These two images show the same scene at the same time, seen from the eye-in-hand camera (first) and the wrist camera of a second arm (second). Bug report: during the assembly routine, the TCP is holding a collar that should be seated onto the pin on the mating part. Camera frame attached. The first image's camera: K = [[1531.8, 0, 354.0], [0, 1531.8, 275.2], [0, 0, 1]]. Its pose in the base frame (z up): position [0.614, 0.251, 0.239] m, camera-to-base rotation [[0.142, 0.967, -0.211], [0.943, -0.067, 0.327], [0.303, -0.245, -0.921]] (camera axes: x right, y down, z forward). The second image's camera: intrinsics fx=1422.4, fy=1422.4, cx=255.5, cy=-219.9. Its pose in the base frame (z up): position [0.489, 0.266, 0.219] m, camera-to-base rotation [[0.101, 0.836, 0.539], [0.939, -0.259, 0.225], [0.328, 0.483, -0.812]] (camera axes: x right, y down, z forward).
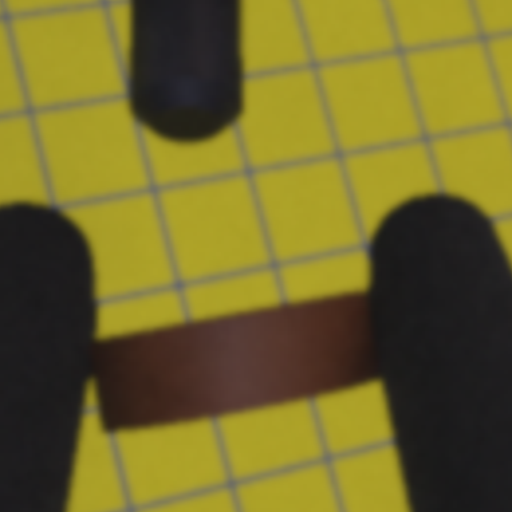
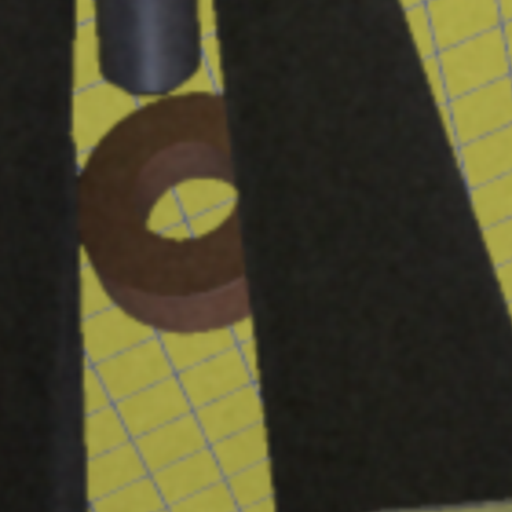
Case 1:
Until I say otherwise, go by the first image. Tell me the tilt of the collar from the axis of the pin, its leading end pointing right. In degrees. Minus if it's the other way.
-9

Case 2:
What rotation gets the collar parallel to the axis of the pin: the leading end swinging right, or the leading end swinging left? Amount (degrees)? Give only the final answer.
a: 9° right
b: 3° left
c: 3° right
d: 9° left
a

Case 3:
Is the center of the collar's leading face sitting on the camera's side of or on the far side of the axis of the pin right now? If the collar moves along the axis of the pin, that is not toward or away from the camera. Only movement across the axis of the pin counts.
Far side

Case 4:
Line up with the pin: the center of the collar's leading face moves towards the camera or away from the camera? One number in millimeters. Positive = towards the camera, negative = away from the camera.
3.5

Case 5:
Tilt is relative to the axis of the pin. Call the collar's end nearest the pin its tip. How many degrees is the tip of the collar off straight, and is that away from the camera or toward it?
23°, toward the camera

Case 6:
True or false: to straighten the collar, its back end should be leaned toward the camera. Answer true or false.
true
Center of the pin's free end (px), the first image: [187, 125]
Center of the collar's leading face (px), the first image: [226, 314]
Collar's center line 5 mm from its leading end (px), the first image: [238, 379]
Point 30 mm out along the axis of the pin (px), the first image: [191, 502]
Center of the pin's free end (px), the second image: [151, 79]
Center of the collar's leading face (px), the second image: [186, 188]
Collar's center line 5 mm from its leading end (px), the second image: [195, 215]
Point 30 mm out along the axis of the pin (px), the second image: [165, 351]
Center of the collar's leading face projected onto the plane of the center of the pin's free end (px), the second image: [179, 55]
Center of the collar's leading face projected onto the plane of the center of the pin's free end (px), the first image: [222, 147]
